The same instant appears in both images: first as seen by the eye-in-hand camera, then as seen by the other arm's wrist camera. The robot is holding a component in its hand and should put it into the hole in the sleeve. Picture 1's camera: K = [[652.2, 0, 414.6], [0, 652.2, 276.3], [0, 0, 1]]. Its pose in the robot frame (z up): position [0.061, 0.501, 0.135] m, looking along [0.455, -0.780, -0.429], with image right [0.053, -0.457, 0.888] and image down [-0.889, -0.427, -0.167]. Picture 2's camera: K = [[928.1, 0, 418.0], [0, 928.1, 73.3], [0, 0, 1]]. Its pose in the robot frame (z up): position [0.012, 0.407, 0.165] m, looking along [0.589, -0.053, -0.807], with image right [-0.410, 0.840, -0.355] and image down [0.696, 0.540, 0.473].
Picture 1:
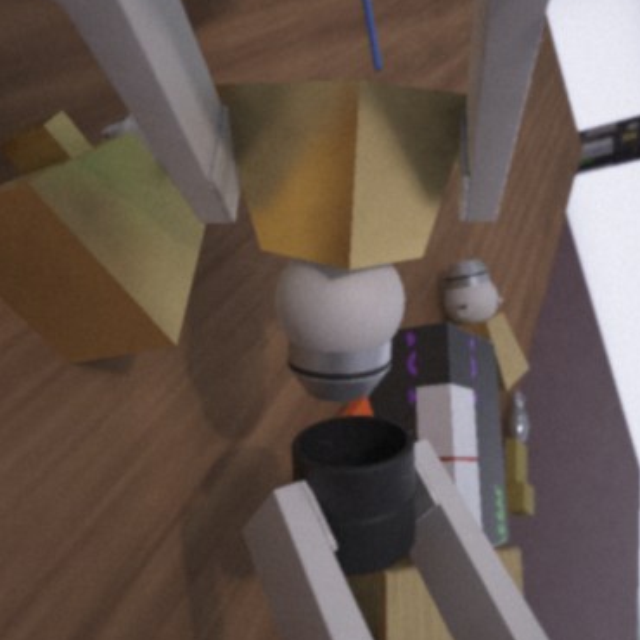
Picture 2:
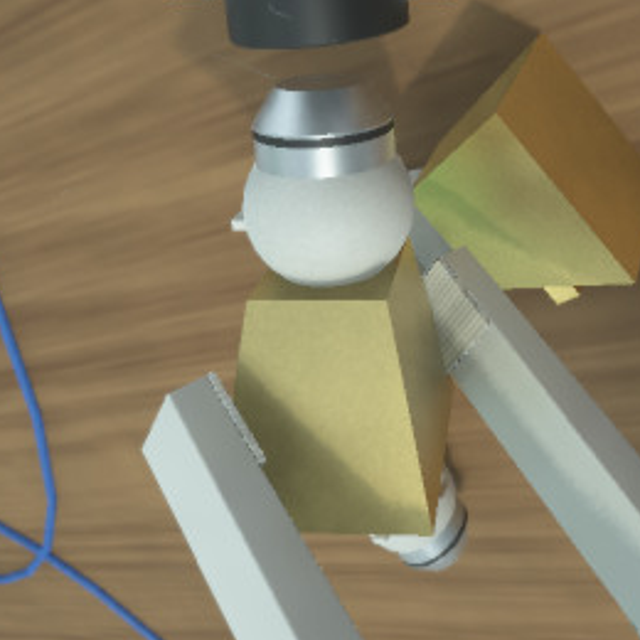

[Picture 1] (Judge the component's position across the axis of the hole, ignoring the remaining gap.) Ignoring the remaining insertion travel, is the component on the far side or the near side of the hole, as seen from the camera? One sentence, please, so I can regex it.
It is on the far side.

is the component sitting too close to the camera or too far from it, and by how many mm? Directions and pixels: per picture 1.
too far from the camera, 7 mm

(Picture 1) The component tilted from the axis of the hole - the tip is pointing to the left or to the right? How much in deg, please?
left, 3°

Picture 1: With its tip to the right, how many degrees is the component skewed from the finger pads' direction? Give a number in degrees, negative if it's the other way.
-3
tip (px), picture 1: (338, 388)
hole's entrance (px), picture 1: (353, 440)
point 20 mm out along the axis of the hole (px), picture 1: (350, 350)
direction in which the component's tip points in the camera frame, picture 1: [-0.04, 0.98, 0.21]
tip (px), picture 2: (320, 81)
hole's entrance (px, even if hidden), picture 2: (320, 31)
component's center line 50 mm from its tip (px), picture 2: (342, 379)
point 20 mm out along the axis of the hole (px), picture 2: (336, 162)
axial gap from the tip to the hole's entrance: 9 mm
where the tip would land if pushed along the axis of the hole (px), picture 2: (313, 24)
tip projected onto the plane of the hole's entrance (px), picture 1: (340, 427)

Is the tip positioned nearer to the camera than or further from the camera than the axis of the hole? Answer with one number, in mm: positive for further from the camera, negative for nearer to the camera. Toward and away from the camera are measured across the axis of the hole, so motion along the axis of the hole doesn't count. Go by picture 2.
+7

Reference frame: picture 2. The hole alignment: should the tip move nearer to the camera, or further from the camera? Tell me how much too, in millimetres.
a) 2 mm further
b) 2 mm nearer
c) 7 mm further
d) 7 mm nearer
d
